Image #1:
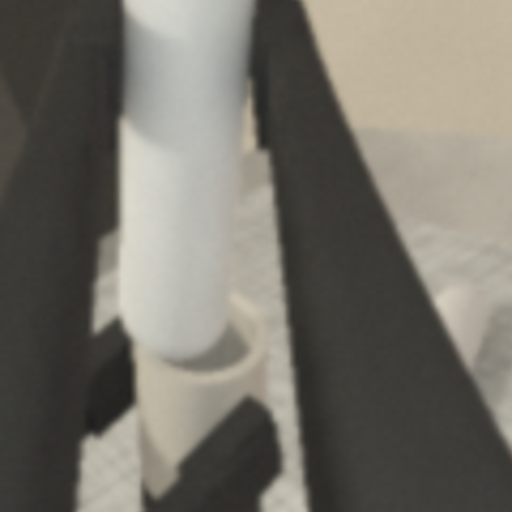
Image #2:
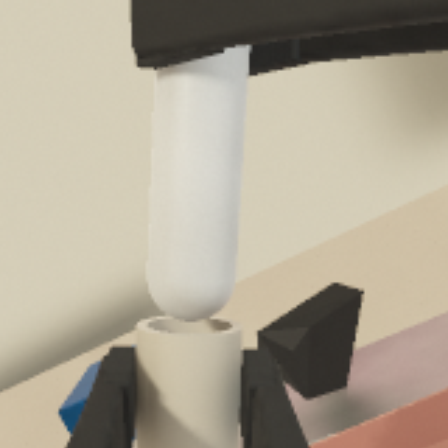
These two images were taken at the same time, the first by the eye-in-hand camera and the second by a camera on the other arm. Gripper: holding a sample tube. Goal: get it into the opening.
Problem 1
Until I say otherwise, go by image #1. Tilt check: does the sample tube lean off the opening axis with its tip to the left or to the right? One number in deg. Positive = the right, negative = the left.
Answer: -3
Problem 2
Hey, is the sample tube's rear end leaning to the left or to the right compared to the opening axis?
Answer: right
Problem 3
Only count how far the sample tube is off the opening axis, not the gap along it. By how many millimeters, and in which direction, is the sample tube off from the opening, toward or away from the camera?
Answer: 5 mm toward the camera
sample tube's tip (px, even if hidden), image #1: [173, 342]
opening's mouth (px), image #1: [201, 332]
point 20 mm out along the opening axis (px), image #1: [200, 250]
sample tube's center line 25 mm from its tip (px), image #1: [177, 237]
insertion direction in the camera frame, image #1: [0.05, 0.86, 0.51]
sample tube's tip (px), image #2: [189, 320]
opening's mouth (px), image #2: [189, 325]
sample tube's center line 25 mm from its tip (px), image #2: [194, 208]
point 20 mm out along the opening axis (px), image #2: [190, 239]
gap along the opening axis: 3 mm
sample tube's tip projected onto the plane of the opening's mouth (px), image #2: [189, 331]
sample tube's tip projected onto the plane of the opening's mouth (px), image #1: [173, 352]
